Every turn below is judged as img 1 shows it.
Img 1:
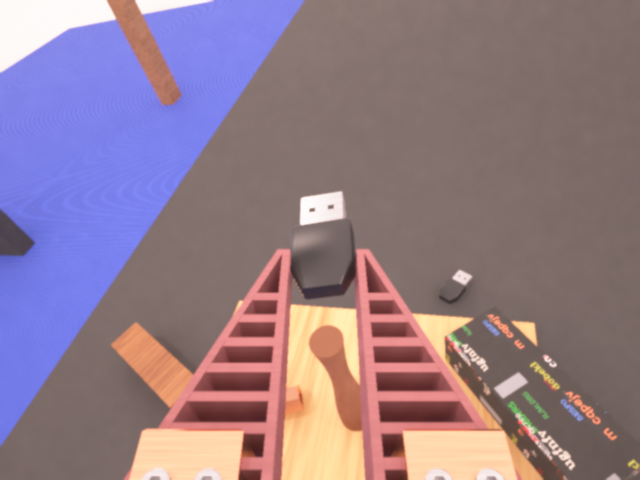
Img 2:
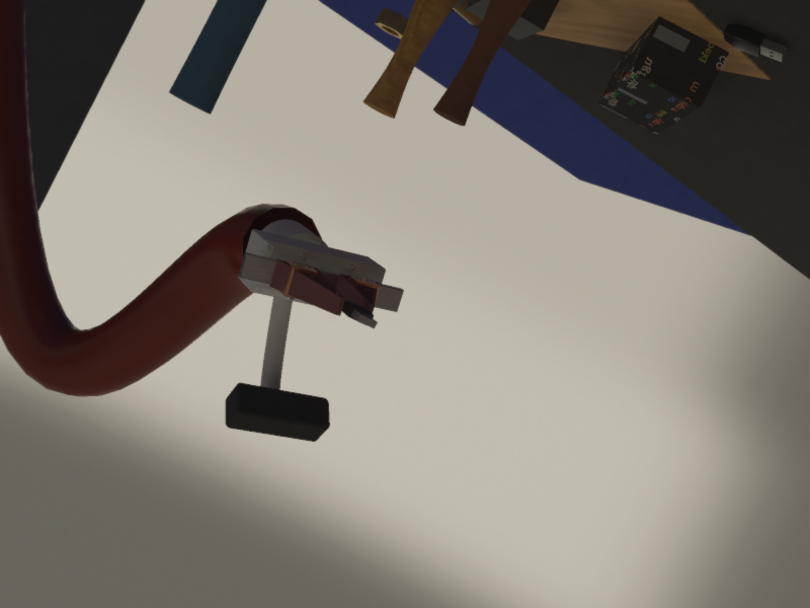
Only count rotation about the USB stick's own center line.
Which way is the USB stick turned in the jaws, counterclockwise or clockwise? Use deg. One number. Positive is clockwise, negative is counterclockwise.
-13

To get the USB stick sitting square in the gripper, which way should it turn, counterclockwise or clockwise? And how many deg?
clockwise, 13 deg

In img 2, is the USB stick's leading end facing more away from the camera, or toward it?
toward
